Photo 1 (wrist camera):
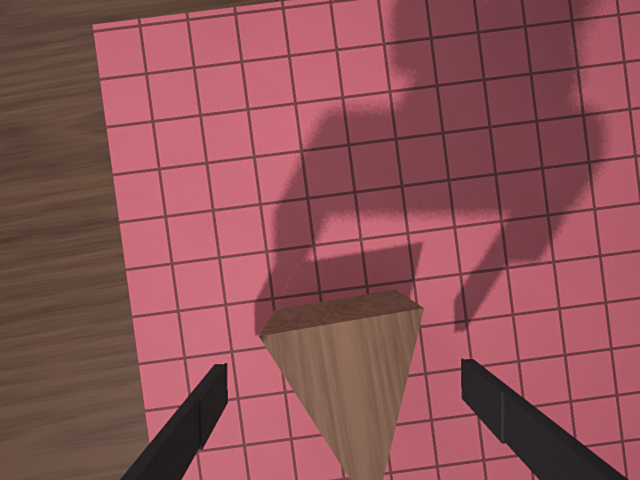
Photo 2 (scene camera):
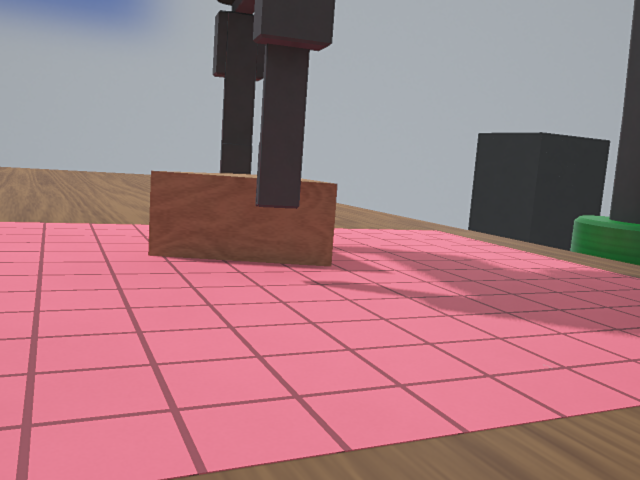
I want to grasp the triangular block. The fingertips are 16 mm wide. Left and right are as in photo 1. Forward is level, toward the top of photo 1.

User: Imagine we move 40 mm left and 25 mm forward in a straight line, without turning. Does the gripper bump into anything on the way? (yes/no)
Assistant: yes
